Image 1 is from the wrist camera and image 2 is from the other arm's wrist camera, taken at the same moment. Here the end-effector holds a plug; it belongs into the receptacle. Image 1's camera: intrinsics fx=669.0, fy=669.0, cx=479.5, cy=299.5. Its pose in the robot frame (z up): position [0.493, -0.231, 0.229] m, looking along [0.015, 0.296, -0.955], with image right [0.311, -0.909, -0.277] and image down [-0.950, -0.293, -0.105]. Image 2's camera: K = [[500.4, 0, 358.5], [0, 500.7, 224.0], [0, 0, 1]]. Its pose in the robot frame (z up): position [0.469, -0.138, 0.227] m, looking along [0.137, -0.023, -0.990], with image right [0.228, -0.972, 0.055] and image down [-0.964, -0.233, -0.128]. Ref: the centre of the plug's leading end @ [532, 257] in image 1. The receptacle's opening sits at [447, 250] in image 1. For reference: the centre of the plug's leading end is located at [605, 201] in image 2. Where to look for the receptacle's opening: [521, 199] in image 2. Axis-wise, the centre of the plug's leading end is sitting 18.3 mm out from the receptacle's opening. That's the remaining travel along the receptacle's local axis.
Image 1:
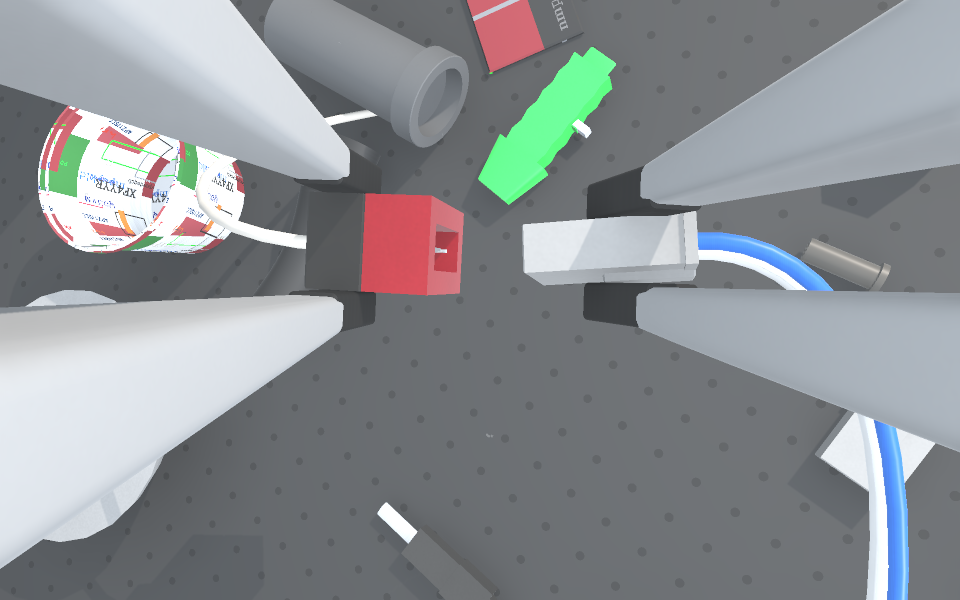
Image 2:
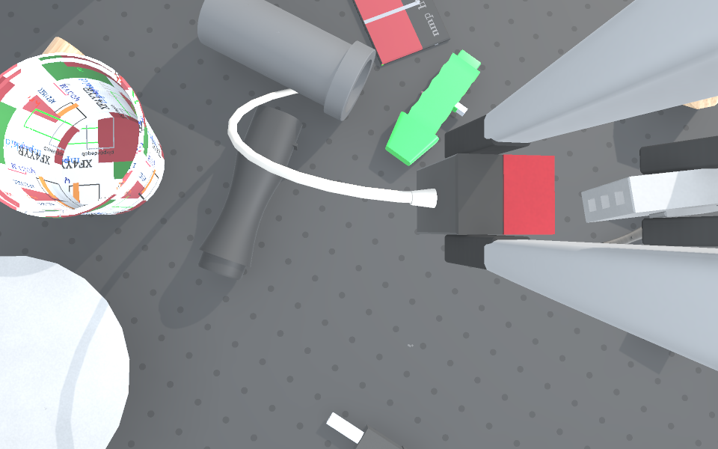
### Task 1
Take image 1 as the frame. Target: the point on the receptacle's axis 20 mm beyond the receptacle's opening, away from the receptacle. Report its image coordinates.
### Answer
[545, 254]

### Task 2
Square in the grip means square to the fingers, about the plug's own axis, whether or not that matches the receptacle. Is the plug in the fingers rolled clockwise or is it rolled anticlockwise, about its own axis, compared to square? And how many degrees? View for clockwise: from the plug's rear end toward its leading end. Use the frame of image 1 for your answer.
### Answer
Clockwise, 5.5°

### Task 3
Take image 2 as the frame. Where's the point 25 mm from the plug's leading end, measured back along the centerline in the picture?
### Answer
[696, 191]

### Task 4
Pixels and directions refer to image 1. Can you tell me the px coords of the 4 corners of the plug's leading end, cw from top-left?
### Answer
[521, 224], [540, 244], [542, 285], [523, 273]

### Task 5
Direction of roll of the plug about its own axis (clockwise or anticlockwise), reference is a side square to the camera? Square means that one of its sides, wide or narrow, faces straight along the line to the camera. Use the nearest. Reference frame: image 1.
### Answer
Clockwise

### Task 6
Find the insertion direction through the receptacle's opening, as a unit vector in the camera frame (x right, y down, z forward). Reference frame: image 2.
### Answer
[-0.98, 0.00, -0.18]

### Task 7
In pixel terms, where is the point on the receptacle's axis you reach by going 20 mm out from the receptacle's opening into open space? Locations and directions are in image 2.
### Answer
[590, 199]

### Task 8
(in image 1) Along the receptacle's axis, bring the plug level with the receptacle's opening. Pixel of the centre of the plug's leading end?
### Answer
[438, 252]

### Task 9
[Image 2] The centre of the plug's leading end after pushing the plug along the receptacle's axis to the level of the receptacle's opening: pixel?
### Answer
[538, 201]

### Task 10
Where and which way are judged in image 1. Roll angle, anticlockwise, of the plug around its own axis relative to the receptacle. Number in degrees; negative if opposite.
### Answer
-5.8

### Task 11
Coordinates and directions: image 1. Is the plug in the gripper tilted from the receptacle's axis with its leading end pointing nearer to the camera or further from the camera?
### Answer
Further

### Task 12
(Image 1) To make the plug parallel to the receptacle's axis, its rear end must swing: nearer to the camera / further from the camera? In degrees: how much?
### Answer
Further, 4.3°

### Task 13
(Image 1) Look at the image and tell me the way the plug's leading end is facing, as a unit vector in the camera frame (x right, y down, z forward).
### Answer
[-0.97, 0.05, 0.24]

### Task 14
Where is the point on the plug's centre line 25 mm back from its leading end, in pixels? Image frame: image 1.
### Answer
[670, 248]

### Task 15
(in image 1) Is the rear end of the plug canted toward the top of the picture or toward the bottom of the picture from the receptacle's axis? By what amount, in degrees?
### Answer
Up, 6.4°

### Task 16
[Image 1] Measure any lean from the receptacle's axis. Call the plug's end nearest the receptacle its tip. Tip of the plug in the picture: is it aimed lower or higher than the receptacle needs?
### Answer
lower

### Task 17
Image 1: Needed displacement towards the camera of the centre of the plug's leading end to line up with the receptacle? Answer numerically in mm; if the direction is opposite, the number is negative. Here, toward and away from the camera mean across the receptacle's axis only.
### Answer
-8

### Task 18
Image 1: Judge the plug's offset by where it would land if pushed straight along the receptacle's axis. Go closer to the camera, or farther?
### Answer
Farther.

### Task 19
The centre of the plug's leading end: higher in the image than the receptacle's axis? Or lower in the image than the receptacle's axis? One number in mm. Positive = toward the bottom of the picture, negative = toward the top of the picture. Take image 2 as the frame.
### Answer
0
